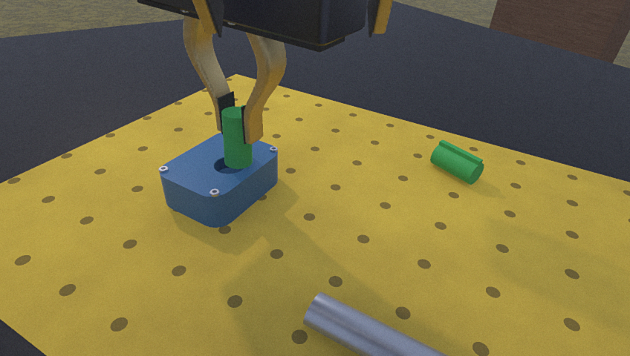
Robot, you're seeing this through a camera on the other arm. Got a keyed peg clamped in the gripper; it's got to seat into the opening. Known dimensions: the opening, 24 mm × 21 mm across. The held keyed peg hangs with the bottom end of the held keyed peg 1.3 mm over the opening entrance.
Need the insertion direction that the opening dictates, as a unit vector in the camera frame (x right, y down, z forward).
[-0.05, 0.81, 0.58]
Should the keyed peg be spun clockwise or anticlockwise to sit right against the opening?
clockwise
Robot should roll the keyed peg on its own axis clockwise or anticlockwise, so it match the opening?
clockwise
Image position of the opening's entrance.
[229, 164]
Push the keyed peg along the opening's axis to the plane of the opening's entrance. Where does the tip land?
[238, 163]
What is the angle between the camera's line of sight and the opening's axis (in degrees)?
56.5
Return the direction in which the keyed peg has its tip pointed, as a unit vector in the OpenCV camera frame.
[-0.07, 0.84, 0.54]
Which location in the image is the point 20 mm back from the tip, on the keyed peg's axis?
[237, 135]
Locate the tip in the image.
[238, 161]
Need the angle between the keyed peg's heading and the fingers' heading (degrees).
4.3
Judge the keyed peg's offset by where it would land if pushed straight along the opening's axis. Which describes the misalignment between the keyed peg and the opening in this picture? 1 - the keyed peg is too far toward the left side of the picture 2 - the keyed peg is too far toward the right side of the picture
2
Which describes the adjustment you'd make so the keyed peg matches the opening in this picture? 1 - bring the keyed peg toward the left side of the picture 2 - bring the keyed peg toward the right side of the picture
1
